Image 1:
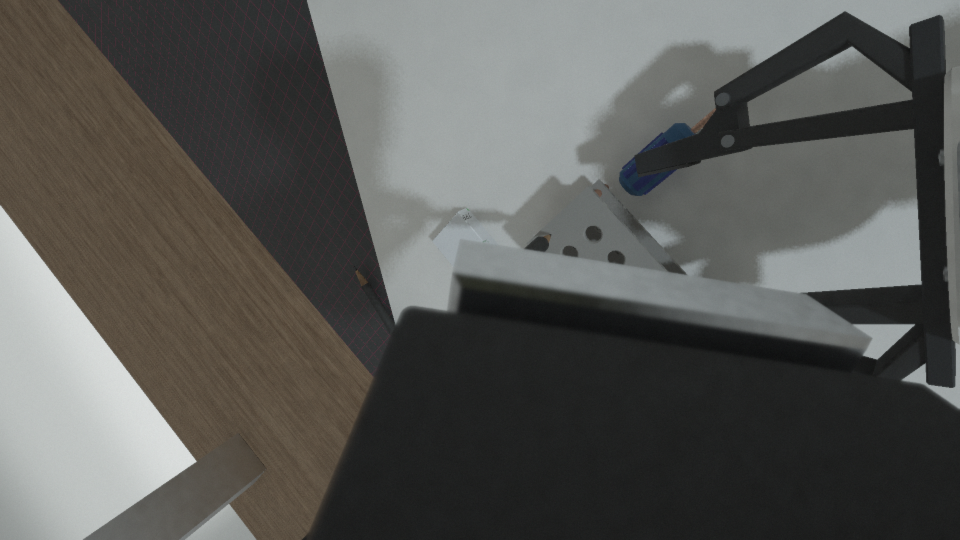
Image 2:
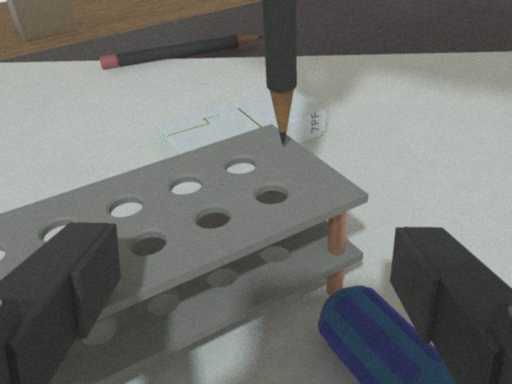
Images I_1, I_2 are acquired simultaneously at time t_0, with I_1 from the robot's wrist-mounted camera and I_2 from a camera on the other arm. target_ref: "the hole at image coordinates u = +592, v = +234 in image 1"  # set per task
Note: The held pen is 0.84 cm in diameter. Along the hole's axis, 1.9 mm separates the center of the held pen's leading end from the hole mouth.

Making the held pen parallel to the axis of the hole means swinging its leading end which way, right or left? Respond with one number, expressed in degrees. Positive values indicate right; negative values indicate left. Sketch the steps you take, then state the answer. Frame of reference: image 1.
Leading end at (550, 234)
20 mm back along its center line: (540, 244)
If it were straight, that would be at (537, 245)
The difference has a component of 3.6 px right
At about 1.86 px/mm, that's 3.6 / 1.86 = 1.9 mm
Its rear end leans asin(1.9 / 20) = 5° that way, so its leading end points left
Answer: 5
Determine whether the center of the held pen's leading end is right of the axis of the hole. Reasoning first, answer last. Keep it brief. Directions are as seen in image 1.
Leading end at (550, 234), hole at (592, 234)
Gap along the axis ≈ 1.9 mm
Pushed straight in, it lands at (551, 233)
Its miss has a component of 40.7 px left
Scale that way ≈ 1.82 px/mm
Offset = 40.7 / 1.82 = 22.4 mm
Answer: no
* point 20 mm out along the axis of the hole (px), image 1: (581, 245)
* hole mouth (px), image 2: (271, 192)
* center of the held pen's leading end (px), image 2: (283, 143)
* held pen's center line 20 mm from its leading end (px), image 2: (281, 84)
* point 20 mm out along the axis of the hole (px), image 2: (267, 126)
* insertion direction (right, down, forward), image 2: [0.06, 0.81, 0.58]
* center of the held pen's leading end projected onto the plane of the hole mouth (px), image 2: (283, 149)
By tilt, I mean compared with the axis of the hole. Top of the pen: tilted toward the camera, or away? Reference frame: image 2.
Toward
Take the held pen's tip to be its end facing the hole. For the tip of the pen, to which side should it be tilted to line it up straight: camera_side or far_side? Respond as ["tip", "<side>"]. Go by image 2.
["tip", "camera_side"]
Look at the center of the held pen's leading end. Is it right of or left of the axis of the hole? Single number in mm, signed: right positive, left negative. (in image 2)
3.9
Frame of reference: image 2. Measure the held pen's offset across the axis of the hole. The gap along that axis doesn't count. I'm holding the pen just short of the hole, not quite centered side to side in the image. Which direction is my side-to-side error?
Rightward.
